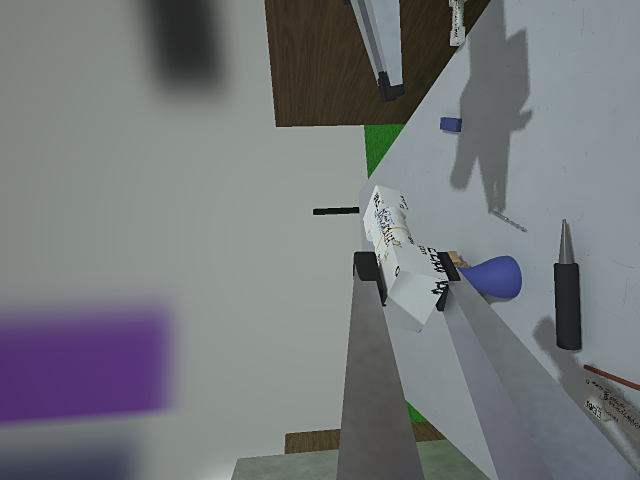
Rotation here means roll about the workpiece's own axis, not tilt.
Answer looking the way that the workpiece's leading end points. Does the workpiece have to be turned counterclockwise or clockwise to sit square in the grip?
Counterclockwise
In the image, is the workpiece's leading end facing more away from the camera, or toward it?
Away
